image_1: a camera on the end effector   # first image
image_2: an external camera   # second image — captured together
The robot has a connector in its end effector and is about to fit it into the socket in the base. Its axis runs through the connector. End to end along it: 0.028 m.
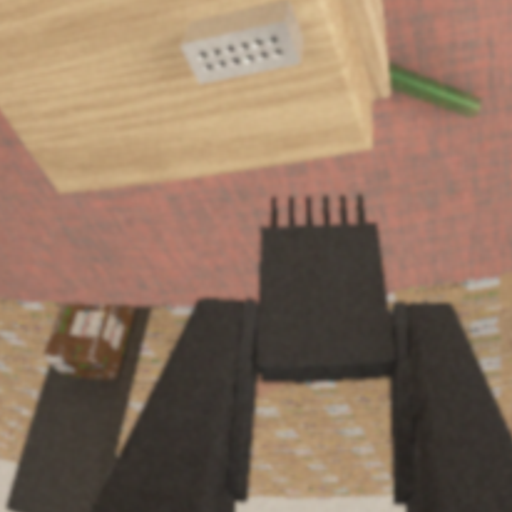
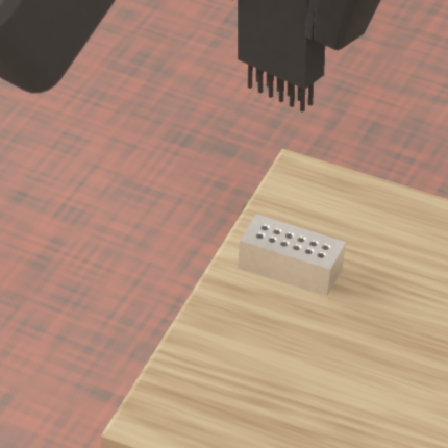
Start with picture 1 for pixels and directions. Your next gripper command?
Swing the connector's tail end 5° left, pivoting on its tip. Roll it 16° counterclockwise, as seen from its tail end. Move the connector 15.4 mm left and 9.1 mm towards the camera. Then guide it straight in.
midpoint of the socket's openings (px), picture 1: (240, 54)
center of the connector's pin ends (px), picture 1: (316, 202)
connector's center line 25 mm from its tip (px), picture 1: (325, 354)
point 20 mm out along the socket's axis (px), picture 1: (219, 136)
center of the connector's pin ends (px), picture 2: (280, 95)
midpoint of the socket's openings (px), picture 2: (292, 241)
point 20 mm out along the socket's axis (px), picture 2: (301, 162)
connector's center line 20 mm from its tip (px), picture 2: (281, 7)
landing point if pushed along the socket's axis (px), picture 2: (272, 181)
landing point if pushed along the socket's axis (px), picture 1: (322, 108)

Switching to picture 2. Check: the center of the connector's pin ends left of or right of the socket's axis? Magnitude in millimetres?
left, 5.2 mm

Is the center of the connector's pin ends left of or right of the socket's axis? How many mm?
left, 5.2 mm
